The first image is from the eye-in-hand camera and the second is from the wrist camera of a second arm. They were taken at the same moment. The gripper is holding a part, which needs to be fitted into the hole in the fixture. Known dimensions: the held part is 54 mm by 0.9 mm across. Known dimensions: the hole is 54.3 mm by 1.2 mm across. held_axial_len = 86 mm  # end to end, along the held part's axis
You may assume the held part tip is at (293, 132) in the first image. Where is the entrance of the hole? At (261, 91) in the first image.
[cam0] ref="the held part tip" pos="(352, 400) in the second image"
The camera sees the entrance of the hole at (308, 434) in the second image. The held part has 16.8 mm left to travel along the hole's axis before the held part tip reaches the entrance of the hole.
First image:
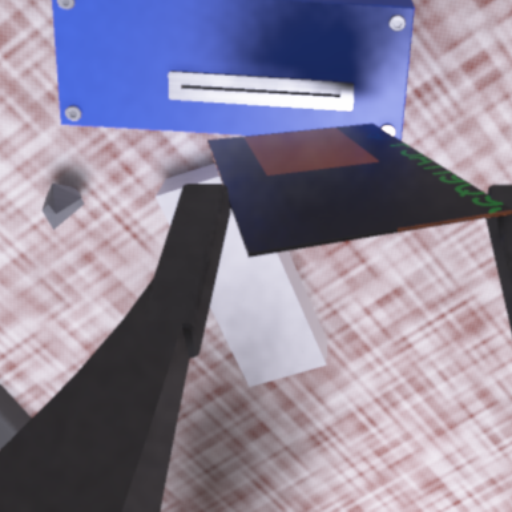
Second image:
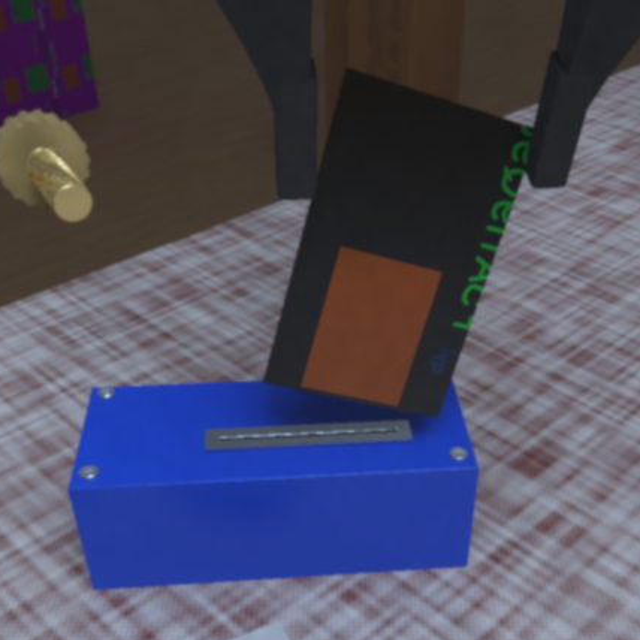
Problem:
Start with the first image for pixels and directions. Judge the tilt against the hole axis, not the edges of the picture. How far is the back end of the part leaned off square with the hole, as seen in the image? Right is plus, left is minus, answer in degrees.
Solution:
14°
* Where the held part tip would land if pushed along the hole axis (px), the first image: (298, 111)
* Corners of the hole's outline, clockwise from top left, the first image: (185, 85), (337, 94), (337, 97), (185, 88)
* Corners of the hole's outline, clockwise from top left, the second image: (223, 437), (392, 429), (393, 431), (223, 439)
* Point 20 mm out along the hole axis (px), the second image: (307, 381)
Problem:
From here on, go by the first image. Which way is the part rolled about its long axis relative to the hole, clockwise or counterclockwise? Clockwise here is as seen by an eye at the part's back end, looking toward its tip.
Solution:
Counterclockwise
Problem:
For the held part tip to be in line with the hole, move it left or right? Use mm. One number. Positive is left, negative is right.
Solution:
+14
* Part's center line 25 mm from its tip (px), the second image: (377, 321)
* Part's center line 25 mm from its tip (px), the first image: (312, 151)
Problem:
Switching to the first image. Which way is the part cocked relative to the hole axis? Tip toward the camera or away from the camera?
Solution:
Away
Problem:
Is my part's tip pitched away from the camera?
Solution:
Yes.
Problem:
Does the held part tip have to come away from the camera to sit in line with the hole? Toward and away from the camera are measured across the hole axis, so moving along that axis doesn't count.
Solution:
No
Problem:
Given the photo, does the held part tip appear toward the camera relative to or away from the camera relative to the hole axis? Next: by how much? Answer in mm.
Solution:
Away, 3 mm
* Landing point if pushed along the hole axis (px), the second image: (352, 445)
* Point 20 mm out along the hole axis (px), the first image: (252, 115)
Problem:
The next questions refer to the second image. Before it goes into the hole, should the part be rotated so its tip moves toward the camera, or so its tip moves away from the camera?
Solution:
It should be rotated so its tip moves away from the camera.
